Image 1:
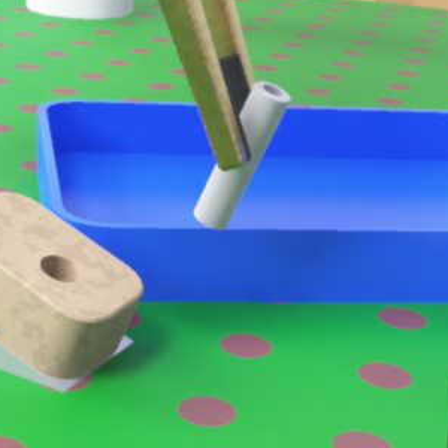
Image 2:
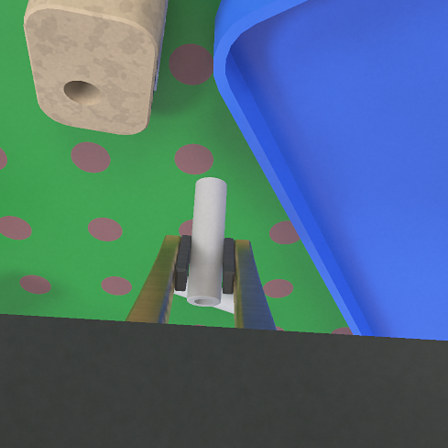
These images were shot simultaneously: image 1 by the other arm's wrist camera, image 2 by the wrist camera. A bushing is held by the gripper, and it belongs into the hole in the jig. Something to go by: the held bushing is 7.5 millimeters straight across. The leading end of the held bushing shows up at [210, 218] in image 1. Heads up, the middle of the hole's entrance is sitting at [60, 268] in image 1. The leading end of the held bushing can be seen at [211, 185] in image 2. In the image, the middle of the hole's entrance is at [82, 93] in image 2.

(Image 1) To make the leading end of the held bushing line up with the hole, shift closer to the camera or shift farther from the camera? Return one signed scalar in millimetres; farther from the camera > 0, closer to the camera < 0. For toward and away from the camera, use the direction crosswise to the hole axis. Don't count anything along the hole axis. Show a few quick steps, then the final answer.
Image 1: tip at [210, 218], hole at [60, 268]
Image 2: tip at [211, 185], hole at [82, 93]
Let g be the gap along the axis, d the offset away from image 1's camera, and s the offset to the right in image 1
s ≈ 23.1 mm
In image 1 it looks 20.8 mm out along the axis: 0.84 g + 0.55 d - 0.04 s = 20.8
In image 2 it looks 32.9 mm across the axis (right is positive): 0.87 d + 0.49 s = 32.9
Solving: g = 9.6 mm, d = 24.8 mm
Final answer: -24.8
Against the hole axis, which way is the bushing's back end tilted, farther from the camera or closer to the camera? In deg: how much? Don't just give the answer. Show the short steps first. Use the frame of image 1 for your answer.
If it were straight, the bushing would be seen about 63° from end-on
It's seen about 64° from end-on
Its back end leans 64 - 63 = 1° farther from the camera, so its tip points closer to the camera
Final answer: 1° farther
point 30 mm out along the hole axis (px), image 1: [113, 131]
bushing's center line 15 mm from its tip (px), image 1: [241, 155]
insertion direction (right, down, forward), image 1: [-0.35, 0.69, 0.63]
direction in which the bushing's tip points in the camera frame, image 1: [-0.36, 0.70, 0.61]
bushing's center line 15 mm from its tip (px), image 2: [207, 243]
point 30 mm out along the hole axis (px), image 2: [56, 219]
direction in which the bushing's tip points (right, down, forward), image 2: [0.05, -0.93, 0.38]
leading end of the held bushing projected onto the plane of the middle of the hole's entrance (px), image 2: [214, 149]
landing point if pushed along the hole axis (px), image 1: [191, 256]
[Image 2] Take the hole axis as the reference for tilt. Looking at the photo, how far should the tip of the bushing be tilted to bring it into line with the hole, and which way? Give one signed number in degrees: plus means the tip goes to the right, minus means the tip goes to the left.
2°
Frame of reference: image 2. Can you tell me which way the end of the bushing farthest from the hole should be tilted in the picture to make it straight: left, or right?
Left
